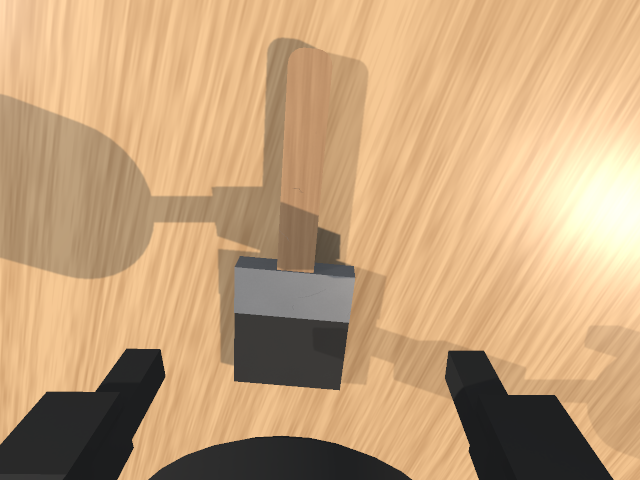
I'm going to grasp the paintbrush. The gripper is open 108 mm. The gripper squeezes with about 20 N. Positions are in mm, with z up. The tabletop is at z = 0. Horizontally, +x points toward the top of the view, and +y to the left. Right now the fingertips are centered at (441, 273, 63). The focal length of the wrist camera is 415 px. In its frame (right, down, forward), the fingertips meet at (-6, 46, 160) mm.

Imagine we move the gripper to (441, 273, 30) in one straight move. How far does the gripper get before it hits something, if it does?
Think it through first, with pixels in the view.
Path of the gripper's tip: (304, 360) to (308, 313)
Height above the table: 63 mm to 30 mm
Nothing is in the way.
Answer: All the way
